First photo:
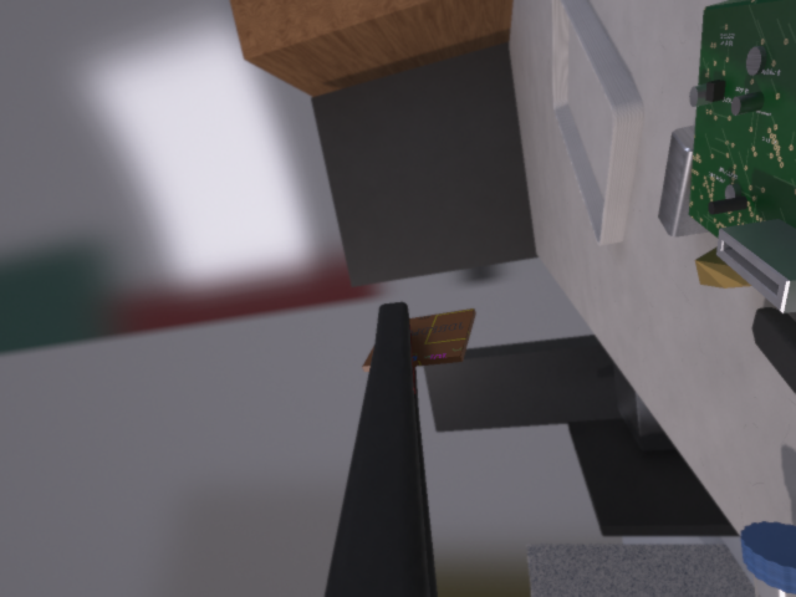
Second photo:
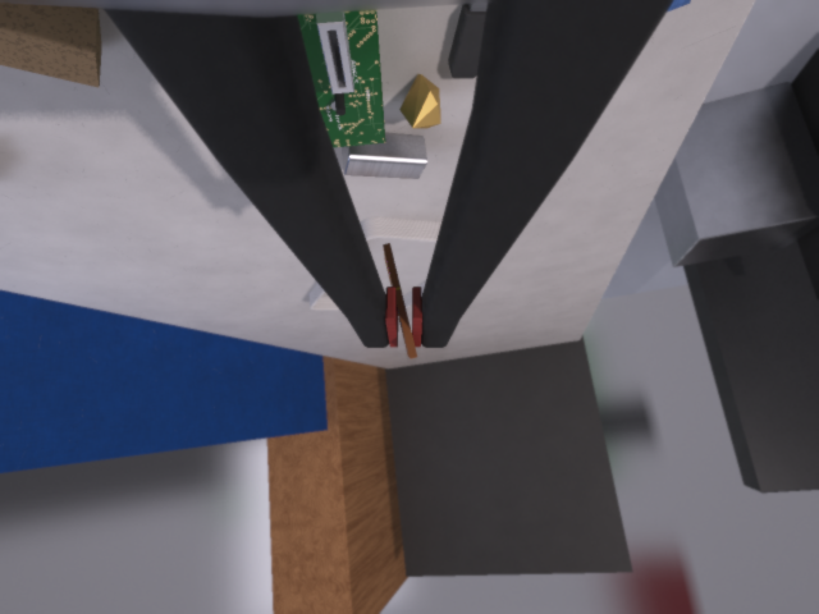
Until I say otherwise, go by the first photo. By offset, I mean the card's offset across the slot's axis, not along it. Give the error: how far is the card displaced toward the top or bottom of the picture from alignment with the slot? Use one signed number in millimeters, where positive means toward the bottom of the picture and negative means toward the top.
+8.1 mm

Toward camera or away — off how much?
5.4 mm away from the camera.

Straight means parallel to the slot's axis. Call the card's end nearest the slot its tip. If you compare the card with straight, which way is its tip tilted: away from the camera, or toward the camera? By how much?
Toward the camera, 12 degrees

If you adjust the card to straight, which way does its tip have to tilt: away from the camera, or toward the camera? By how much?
Away from the camera, 12 degrees

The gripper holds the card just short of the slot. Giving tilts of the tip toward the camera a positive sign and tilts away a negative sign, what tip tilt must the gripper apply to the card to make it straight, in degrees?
-12°
